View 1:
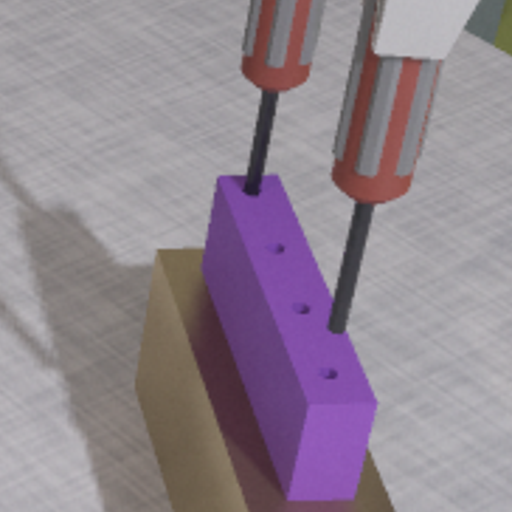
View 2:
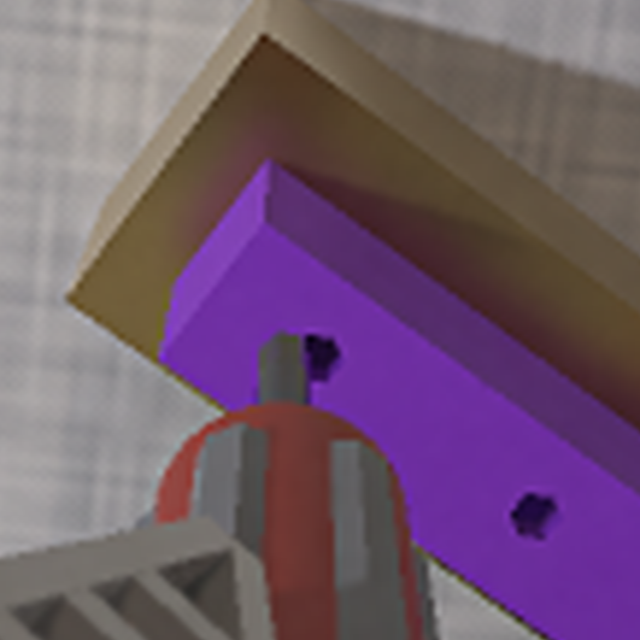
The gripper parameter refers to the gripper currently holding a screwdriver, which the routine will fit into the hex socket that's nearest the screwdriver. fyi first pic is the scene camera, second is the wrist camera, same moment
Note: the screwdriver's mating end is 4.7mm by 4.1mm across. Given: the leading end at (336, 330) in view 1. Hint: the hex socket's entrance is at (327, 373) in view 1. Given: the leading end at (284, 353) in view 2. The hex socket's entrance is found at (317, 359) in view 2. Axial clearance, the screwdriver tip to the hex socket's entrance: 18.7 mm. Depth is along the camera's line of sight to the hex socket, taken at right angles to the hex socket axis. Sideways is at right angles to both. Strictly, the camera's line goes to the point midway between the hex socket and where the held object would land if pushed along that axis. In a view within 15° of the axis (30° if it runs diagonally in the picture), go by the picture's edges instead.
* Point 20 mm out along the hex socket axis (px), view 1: (341, 311)
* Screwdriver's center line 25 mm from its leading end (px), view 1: (354, 248)
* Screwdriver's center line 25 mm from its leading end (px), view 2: (282, 437)
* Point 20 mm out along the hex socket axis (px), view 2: (319, 419)
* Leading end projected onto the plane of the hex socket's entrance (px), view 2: (285, 302)
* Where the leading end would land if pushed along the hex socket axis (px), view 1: (322, 388)
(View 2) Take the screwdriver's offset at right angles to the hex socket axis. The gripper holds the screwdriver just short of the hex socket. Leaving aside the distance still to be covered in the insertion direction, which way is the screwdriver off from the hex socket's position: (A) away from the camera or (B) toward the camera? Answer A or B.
B
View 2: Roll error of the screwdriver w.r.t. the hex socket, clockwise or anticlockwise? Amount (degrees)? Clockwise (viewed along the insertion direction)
Can't tell exactly from this view: probably between 35 degrees clockwise and 4 degrees clockwise. A closer look or another angle would help.
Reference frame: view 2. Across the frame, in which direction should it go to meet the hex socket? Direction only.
right
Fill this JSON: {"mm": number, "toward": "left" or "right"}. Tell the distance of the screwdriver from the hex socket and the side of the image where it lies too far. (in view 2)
{"mm": 3, "toward": "left"}
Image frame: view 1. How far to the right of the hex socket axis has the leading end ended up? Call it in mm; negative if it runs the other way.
0
